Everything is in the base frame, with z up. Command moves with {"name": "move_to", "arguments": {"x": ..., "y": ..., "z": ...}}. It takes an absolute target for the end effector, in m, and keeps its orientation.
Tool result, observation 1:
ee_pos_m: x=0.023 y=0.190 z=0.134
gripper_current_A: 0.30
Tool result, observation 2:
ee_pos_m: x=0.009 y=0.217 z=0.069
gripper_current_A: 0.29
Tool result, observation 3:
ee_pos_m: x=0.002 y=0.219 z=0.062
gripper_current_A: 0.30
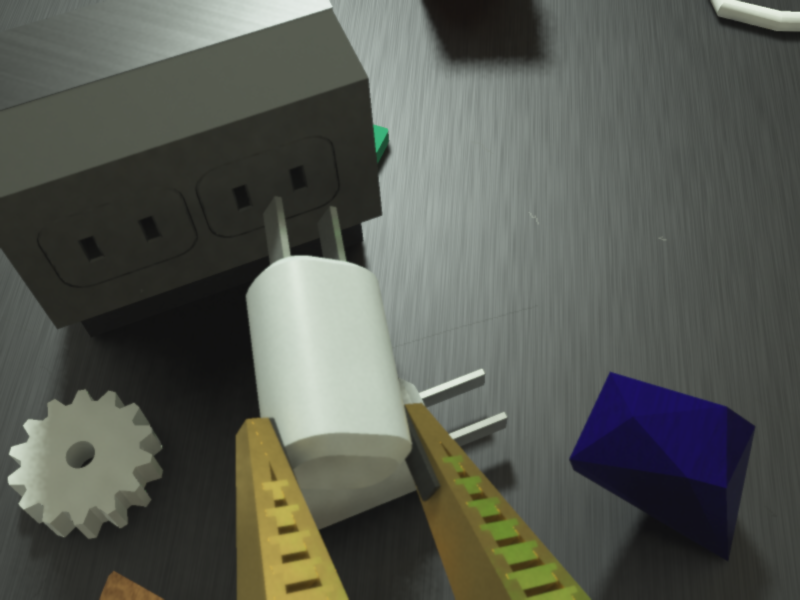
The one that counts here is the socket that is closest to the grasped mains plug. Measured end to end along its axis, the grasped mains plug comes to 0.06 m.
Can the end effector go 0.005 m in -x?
{"name": "move_to", "arguments": {"x": -0.003, "y": 0.219, "z": 0.062}}
